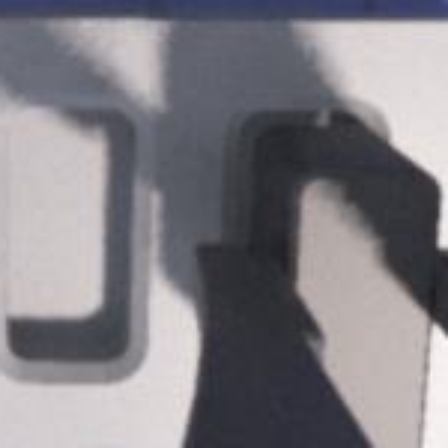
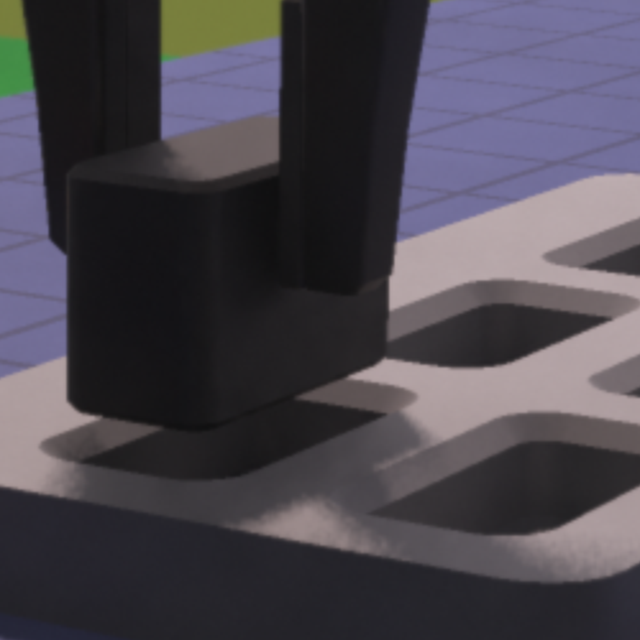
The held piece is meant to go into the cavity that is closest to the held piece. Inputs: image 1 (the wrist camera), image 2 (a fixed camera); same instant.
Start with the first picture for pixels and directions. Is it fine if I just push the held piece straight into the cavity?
Yes. It's lined up and straight, so slide it straight in.
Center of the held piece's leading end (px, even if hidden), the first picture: [310, 254]
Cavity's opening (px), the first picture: [302, 245]
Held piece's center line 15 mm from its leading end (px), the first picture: [346, 304]
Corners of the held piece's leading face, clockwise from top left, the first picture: [260, 129], [373, 130], [357, 373], [249, 371]
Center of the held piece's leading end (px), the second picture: [231, 385]
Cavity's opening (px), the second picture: [234, 420]
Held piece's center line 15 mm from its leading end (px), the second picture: [233, 209]
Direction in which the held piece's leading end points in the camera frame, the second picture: [-0.02, 0.98, 0.22]
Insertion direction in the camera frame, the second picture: [-0.01, 0.98, 0.22]
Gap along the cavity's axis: 3.0 mm
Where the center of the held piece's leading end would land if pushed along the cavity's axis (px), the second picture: [231, 420]
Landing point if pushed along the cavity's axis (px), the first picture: [303, 245]
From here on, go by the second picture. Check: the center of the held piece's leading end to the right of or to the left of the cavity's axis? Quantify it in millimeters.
0.2 mm left
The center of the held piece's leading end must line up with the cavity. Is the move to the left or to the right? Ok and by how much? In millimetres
0.2 mm right
